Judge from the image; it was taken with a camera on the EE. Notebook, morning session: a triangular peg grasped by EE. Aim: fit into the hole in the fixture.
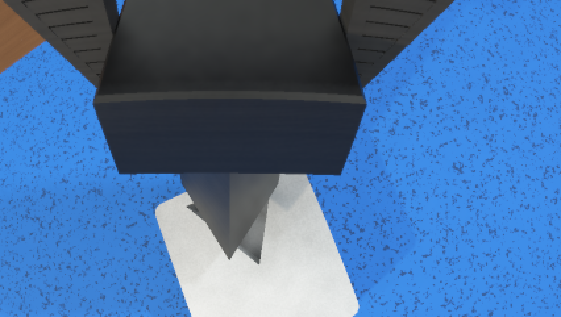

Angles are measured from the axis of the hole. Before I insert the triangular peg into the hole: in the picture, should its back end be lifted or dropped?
Dropped

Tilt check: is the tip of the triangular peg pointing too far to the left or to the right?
left

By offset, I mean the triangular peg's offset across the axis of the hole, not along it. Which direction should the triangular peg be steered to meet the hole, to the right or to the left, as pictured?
It should be steered to the right.

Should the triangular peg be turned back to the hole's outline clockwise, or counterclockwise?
counterclockwise
